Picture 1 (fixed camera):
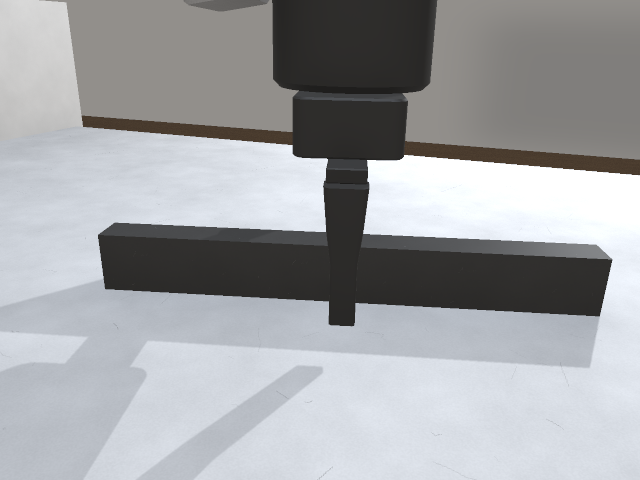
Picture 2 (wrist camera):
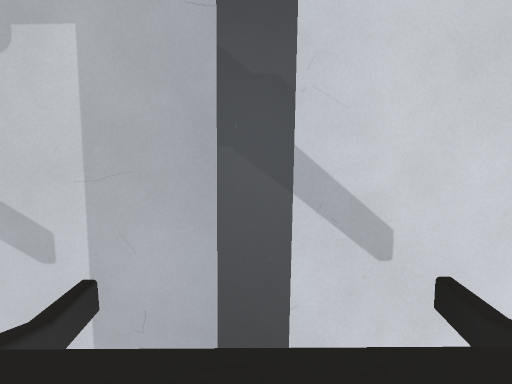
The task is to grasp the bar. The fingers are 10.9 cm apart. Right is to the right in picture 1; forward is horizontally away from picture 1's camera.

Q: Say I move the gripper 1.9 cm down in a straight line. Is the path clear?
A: No
